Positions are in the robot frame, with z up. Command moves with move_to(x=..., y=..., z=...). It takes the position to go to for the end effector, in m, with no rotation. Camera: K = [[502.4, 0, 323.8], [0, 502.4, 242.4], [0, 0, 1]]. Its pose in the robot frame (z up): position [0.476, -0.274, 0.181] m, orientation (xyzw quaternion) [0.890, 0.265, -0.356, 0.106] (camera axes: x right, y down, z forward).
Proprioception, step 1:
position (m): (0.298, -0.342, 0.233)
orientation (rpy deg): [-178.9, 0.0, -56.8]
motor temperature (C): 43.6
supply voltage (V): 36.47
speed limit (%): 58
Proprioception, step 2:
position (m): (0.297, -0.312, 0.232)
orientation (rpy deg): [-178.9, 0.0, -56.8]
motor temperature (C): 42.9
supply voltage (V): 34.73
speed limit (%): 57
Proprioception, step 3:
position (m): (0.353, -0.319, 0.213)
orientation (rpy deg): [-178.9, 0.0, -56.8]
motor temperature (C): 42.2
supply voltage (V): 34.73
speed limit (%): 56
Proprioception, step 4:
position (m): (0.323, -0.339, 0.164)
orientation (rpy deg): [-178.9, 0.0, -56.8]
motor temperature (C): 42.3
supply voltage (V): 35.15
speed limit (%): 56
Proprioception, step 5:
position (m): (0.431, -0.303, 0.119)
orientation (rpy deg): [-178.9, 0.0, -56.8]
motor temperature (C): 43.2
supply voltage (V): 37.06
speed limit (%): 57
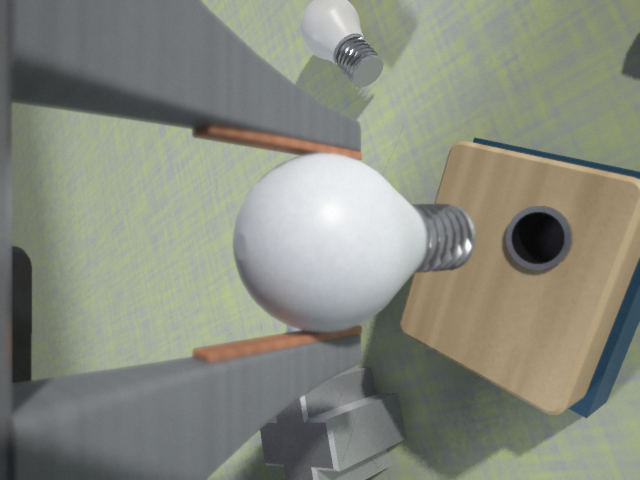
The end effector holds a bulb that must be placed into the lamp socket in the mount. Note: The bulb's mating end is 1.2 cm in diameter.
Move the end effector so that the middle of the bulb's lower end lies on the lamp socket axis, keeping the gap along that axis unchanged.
move_to(x=0.431, y=-0.303, z=0.119)
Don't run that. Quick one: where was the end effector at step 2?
(0.297, -0.312, 0.232)
